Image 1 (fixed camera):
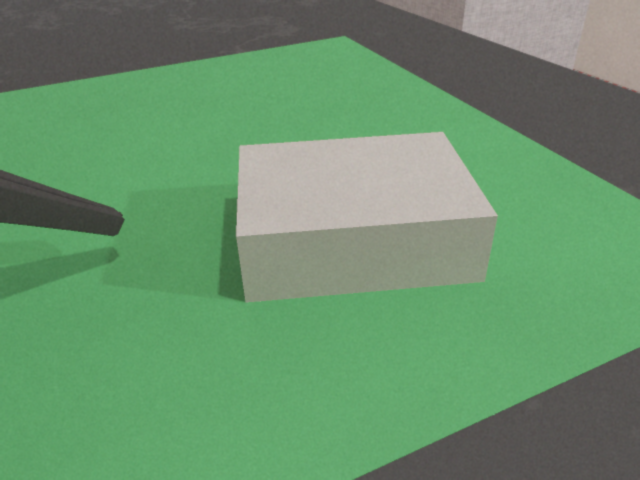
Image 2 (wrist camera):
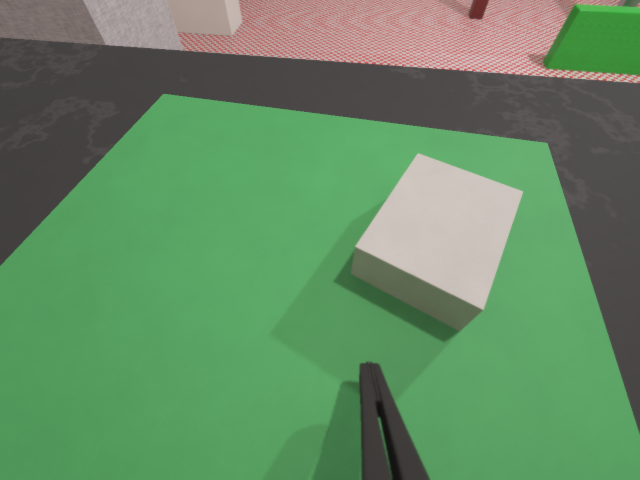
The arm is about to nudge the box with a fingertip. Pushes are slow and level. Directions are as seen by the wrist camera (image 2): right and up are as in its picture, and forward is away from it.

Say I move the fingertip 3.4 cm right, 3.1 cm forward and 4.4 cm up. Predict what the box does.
It slides along with almost no turn.
